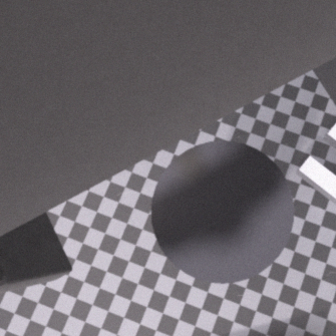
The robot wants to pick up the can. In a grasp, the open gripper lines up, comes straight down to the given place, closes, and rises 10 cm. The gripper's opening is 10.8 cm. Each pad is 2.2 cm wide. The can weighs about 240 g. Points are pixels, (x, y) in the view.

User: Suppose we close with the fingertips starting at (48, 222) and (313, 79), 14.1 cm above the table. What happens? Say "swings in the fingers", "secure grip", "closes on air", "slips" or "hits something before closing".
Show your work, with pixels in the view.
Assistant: Way in: clear.
Between the pads: nothing. They close 0.7 cm short of it.
Answer: closes on air
